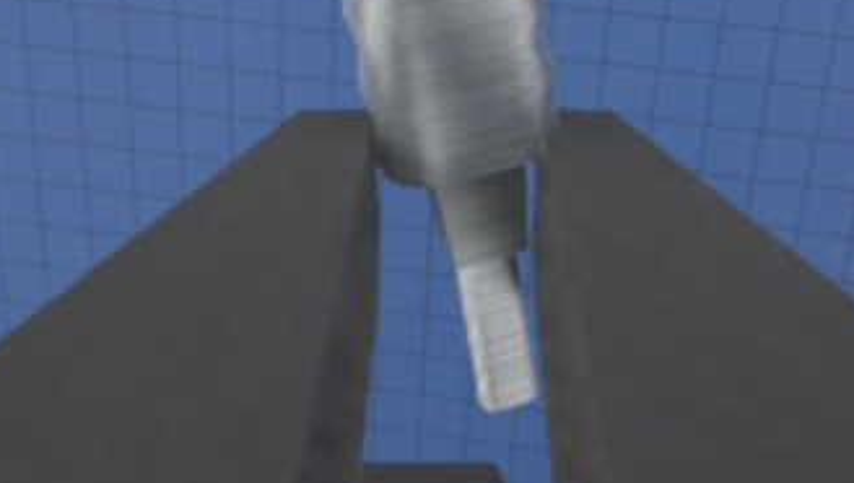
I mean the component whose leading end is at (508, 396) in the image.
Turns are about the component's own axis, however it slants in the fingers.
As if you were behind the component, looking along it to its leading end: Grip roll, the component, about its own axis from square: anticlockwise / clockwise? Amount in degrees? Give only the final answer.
anticlockwise, 17 degrees
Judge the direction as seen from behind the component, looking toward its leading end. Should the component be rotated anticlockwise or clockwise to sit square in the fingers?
clockwise
